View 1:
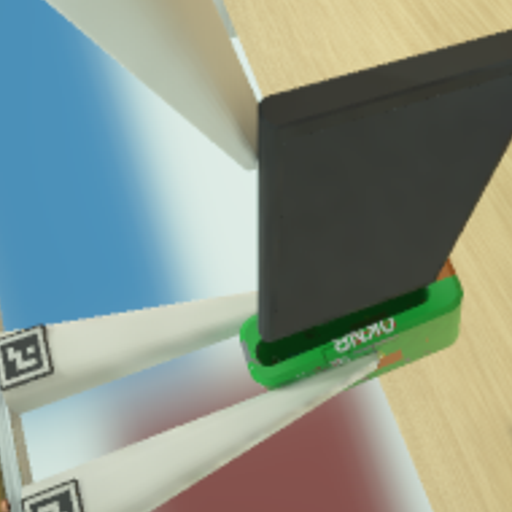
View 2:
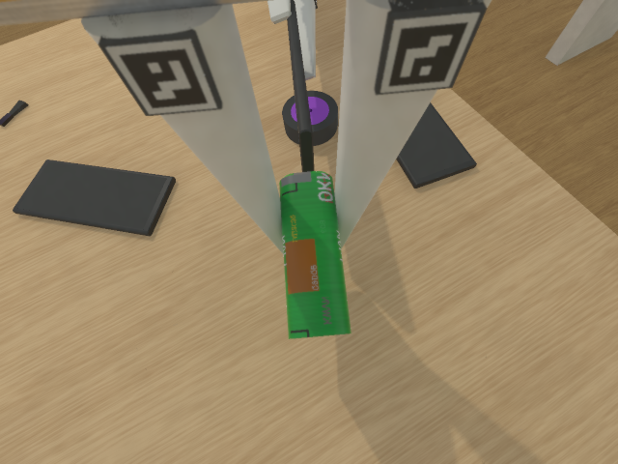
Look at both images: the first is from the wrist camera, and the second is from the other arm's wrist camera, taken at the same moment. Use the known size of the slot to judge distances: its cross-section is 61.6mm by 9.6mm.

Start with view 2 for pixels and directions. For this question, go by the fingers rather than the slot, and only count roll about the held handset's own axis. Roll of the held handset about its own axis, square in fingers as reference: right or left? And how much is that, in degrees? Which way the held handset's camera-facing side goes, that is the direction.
17 deg right
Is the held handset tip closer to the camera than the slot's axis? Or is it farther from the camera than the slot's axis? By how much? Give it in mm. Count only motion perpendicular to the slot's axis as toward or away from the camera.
5 mm farther
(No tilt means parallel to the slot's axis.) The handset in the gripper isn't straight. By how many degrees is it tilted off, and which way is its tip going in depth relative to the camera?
12°, tip toward the camera
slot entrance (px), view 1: (343, 321)
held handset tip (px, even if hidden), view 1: (349, 302)
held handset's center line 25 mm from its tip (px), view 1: (357, 275)
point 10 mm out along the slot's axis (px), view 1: (340, 315)
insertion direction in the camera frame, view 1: [0.07, 0.43, 0.90]
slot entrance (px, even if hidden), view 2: (311, 201)
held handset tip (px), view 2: (308, 170)
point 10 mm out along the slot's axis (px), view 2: (309, 185)
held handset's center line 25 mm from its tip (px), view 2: (304, 139)
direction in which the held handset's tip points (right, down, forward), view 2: [0.09, 0.86, -0.50]
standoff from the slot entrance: 22 mm
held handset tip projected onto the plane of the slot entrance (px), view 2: (311, 204)
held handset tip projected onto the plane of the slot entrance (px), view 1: (355, 316)
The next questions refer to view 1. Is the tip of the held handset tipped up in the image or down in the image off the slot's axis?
down
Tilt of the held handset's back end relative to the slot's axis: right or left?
right
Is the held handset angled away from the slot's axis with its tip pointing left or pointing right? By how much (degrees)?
11 deg left
